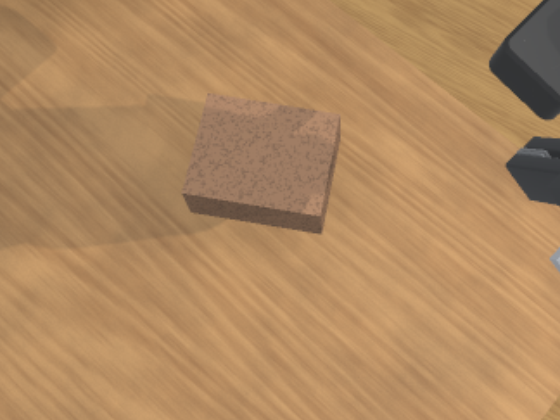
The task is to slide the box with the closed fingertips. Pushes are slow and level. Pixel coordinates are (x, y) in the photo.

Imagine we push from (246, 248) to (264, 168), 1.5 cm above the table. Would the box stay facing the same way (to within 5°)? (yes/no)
yes
